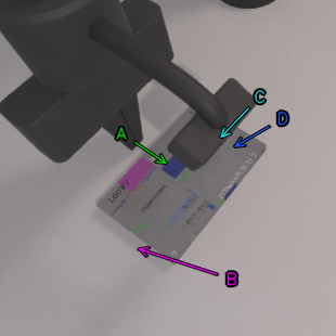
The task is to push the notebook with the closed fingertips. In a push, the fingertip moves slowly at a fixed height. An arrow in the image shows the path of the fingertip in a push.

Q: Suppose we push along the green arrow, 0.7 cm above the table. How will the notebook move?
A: It slides along with almost no turn.

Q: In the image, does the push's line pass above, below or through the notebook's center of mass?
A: Through it

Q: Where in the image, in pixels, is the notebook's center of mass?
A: [185, 176]

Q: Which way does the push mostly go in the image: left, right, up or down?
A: right
